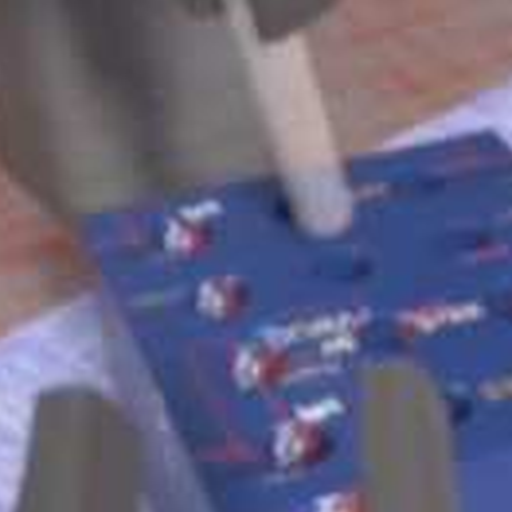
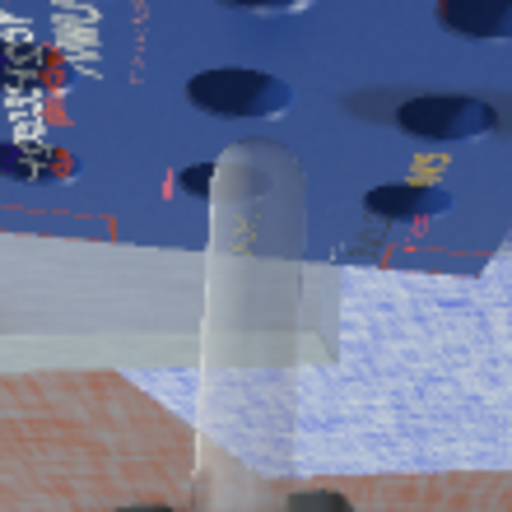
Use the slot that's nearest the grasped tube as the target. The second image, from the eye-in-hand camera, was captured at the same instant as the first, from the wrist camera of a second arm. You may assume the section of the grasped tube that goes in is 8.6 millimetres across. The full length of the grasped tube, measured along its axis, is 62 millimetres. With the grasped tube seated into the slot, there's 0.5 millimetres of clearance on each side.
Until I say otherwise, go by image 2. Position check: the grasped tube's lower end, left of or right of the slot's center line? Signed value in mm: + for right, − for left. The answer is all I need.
2.0
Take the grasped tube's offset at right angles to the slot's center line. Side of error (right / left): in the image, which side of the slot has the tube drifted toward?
Right
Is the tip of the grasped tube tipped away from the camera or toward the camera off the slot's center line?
away
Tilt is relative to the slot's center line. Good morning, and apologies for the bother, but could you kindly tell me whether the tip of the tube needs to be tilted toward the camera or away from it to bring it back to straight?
Toward
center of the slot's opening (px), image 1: (340, 265)
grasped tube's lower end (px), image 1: (329, 231)
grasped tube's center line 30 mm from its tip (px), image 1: (275, 59)
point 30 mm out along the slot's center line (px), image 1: (324, 84)
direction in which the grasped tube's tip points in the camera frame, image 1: [0.19, 0.69, 0.70]
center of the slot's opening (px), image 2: (240, 96)
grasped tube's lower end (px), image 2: (261, 147)
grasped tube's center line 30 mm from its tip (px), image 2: (246, 439)
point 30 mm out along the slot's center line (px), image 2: (228, 407)
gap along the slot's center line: 5.1 mm
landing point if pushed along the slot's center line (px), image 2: (263, 95)
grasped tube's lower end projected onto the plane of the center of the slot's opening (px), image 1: (332, 260)
